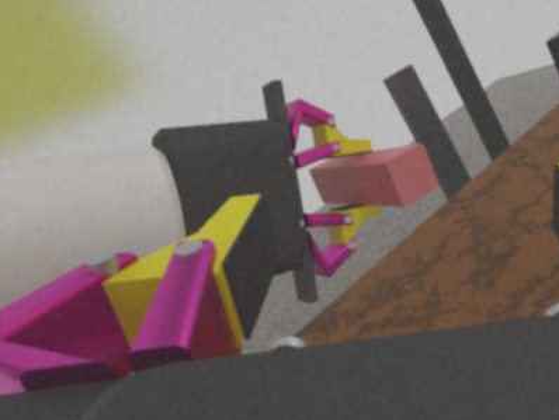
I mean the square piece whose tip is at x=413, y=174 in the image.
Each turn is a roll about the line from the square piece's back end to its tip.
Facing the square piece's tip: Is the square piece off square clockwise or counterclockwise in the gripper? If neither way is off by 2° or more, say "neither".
Counterclockwise

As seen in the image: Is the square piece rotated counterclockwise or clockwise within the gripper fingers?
Counterclockwise
